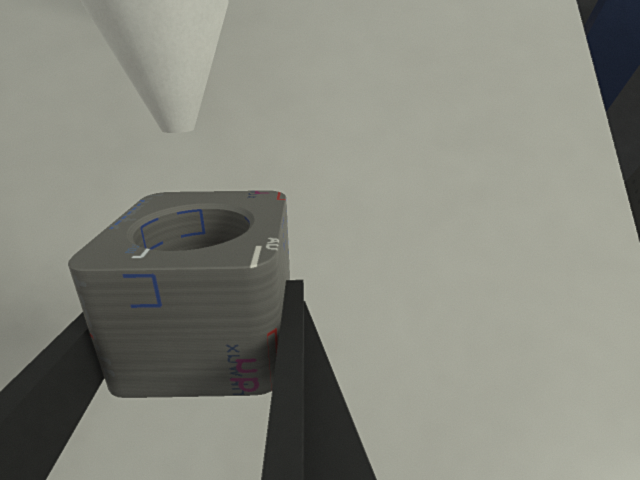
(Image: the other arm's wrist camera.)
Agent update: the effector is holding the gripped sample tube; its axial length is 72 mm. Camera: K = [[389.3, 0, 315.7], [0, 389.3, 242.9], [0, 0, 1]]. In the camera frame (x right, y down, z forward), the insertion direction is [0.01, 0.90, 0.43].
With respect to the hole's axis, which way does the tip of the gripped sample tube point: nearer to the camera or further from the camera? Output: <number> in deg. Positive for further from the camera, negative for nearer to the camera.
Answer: 0
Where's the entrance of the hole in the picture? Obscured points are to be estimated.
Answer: (192, 223)
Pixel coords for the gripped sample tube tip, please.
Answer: (178, 130)
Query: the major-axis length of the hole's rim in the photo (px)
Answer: 118 px
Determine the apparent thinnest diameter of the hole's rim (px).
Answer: 41 px
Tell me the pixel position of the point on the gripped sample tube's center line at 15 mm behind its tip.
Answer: (166, 58)
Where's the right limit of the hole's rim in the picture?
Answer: (248, 216)
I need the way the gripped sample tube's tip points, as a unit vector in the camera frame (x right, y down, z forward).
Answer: [0.01, 0.90, 0.43]
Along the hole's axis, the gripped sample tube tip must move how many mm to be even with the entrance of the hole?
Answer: 23.5 mm
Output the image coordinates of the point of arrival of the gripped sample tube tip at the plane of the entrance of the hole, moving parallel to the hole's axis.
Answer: (192, 223)
